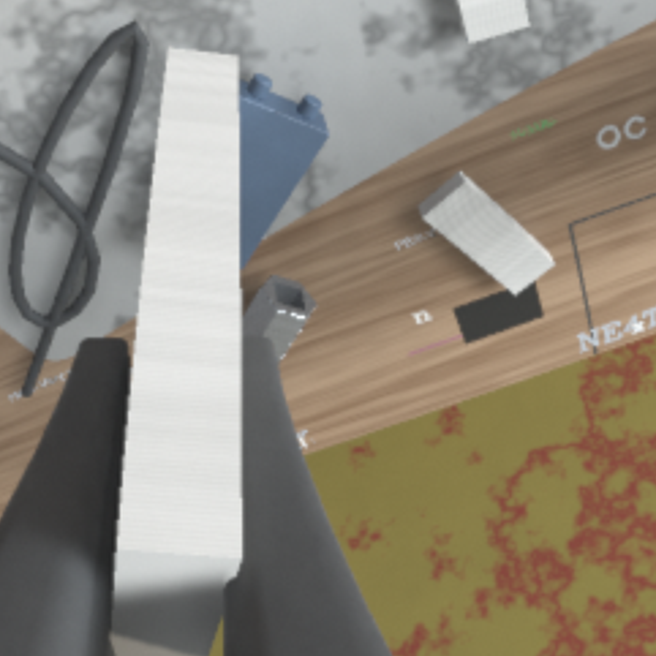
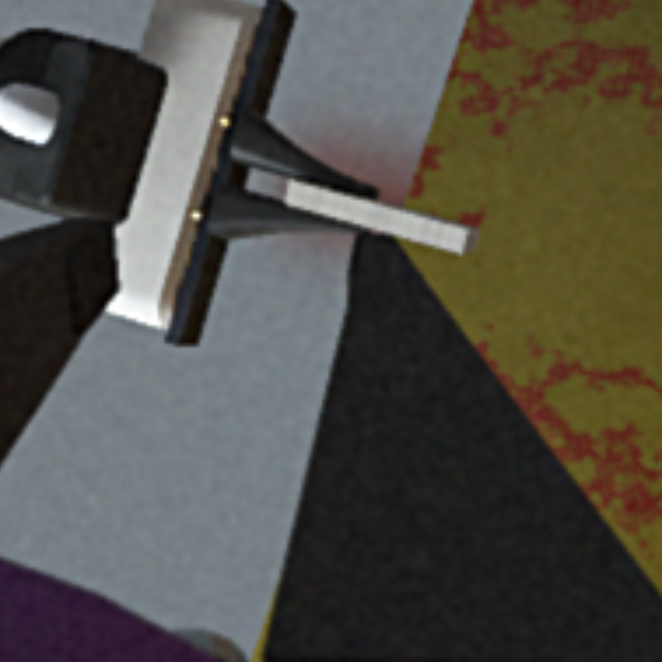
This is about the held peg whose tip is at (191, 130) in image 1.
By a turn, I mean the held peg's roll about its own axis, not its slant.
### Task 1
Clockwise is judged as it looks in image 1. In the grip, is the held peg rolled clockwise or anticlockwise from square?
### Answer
Clockwise

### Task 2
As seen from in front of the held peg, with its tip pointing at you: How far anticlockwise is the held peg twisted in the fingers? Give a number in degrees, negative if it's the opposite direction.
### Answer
9

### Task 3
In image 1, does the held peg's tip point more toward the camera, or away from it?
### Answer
Away

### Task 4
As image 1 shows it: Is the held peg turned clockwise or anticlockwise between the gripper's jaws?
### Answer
Clockwise
